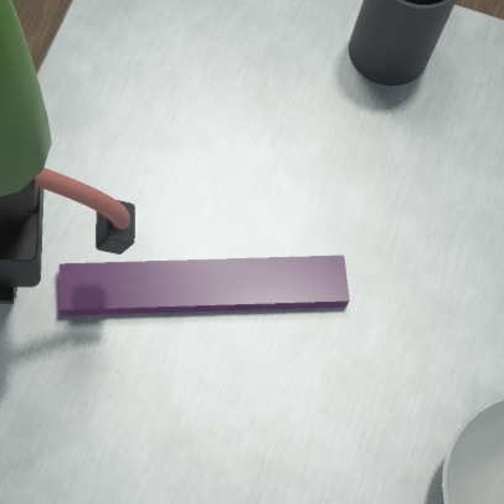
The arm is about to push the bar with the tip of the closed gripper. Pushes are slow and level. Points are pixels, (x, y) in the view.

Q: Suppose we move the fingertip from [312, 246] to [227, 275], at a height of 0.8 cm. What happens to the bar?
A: It slides, and turns clockwise by about 10° (seen from above).
